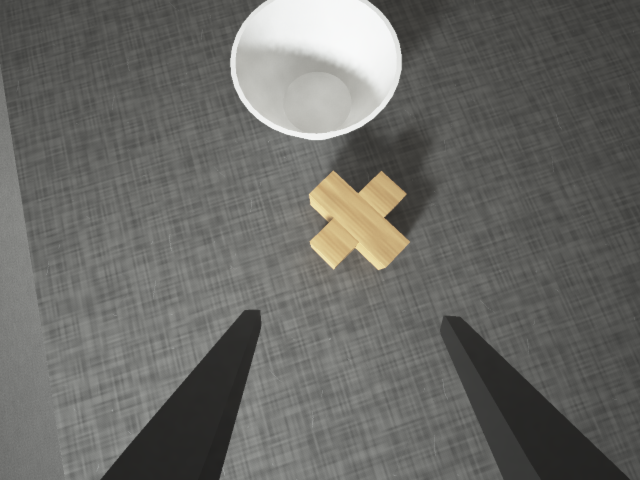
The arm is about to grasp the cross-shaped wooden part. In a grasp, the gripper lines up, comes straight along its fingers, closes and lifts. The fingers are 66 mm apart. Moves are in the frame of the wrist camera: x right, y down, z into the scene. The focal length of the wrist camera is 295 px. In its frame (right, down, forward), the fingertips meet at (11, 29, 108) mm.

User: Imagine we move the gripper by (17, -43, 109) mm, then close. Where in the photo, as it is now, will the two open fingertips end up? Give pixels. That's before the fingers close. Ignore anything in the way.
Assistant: (313, 219) and (403, 222)

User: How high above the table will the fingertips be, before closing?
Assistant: 28 mm

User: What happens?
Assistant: It slips out of the fingers as they lift.

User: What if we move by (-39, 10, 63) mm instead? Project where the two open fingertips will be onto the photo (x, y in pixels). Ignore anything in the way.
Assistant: (215, 306) and (329, 309)

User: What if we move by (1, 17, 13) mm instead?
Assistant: (270, 350) and (431, 355)

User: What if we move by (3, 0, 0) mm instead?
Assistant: (269, 317) and (450, 322)

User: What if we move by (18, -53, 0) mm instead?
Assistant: (309, 173) and (490, 177)

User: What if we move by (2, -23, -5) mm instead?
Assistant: (263, 256) and (454, 261)

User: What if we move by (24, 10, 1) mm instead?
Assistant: (325, 342) and (504, 348)
